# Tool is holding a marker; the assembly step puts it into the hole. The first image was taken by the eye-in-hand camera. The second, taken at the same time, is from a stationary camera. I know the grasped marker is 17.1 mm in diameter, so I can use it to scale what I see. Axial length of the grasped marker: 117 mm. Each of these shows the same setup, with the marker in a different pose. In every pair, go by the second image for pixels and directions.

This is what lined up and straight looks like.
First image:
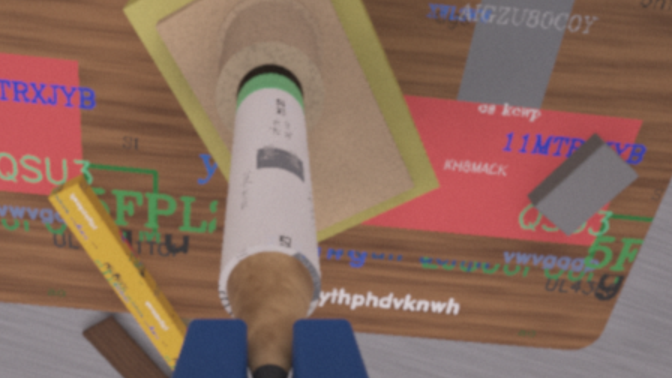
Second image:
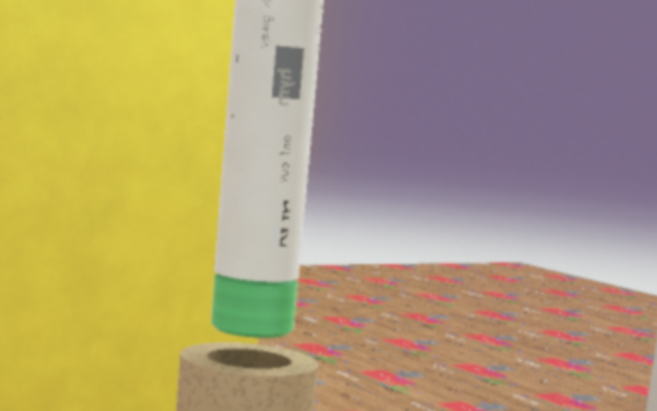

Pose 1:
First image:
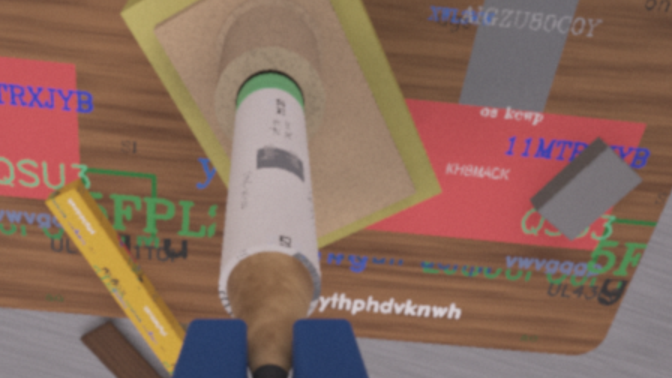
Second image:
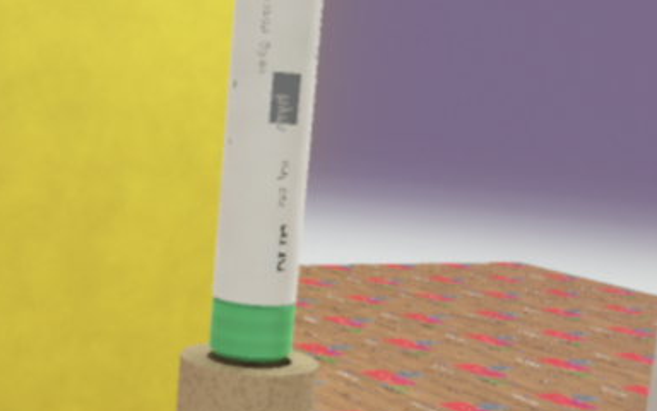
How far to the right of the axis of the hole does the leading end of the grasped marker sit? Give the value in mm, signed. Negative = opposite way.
0

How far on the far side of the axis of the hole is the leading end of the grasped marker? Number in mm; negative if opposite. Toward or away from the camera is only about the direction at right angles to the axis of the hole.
0
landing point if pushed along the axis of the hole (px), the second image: [249, 358]

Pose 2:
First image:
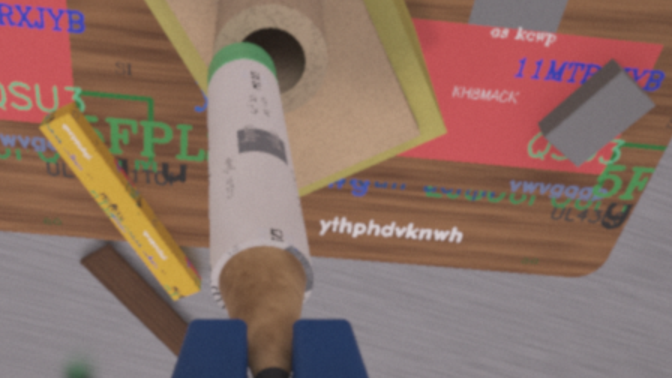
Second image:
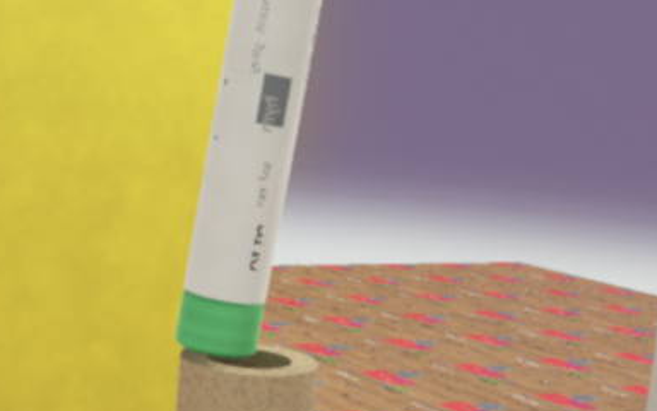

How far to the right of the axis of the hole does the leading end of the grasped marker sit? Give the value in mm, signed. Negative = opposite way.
-7

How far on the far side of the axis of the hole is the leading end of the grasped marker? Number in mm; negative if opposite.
2
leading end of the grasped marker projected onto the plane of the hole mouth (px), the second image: [214, 353]

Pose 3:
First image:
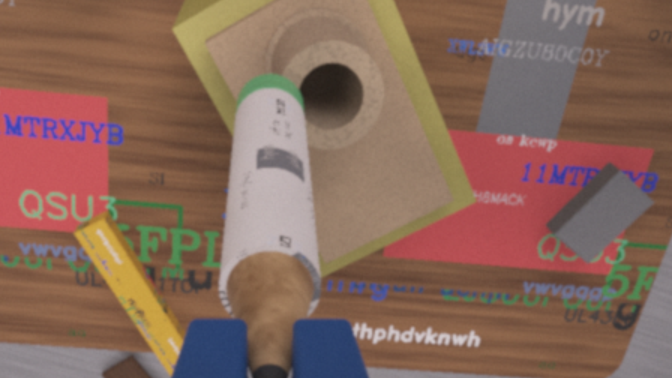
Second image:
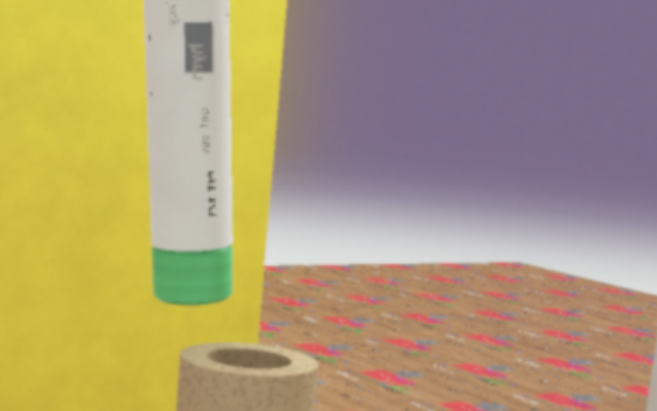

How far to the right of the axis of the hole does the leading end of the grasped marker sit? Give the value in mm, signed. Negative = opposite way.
-13

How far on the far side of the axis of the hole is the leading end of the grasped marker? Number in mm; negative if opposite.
11
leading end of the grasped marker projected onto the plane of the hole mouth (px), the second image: [189, 342]

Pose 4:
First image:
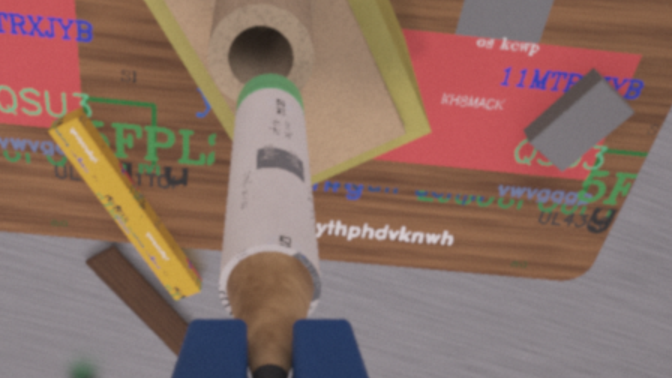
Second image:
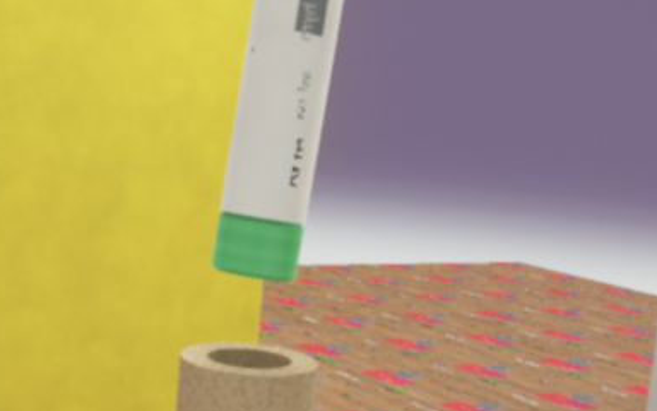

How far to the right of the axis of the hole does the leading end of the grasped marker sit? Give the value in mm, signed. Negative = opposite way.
-1

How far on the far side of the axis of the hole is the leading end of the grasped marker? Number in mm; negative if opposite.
-5
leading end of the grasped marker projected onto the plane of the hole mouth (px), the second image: [245, 363]

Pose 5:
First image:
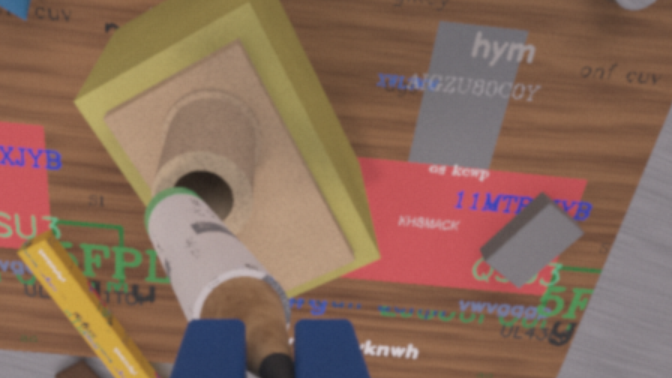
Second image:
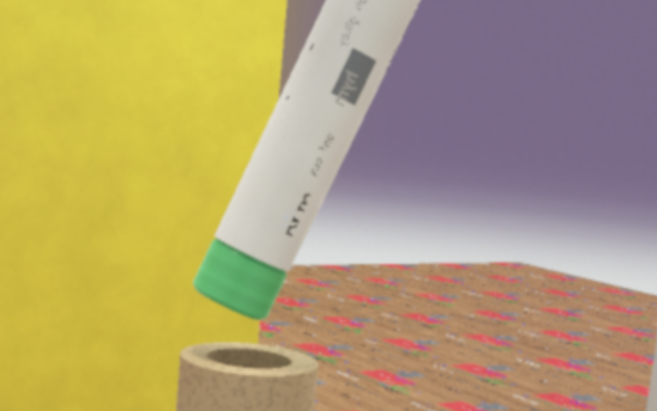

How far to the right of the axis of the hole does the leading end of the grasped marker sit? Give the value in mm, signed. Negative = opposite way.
-5

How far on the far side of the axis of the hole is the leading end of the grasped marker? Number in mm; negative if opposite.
4
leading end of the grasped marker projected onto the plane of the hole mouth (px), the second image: [223, 352]
